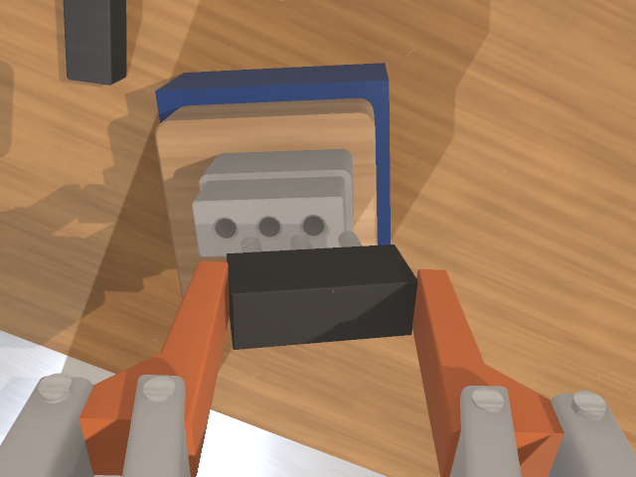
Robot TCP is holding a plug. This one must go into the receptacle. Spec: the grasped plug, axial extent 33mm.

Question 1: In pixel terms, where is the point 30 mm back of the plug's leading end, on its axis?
(323, 308)
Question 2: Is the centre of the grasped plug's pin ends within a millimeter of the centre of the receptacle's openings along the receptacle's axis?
no
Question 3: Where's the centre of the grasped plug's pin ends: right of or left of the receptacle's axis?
right
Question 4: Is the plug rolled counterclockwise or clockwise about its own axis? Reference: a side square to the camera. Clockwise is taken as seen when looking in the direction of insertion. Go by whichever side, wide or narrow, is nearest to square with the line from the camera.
clockwise
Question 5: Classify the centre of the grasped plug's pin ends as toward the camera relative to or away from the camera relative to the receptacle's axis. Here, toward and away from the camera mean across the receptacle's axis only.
toward
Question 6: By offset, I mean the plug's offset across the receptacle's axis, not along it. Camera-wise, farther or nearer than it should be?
Nearer
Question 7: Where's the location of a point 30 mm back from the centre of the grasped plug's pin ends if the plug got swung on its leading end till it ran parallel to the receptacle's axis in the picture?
(286, 303)
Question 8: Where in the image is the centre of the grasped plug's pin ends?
(299, 241)
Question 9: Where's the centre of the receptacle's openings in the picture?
(268, 228)
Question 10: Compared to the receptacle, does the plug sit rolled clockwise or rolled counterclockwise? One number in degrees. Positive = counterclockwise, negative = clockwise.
-5.2
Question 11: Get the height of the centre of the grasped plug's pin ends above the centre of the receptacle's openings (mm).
15 mm
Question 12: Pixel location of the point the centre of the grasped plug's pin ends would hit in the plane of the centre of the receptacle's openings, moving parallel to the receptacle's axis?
(304, 218)
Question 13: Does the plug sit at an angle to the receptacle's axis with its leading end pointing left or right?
left
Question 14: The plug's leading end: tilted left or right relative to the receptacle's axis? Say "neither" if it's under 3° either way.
left
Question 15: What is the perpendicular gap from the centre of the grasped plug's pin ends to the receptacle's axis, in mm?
10 mm
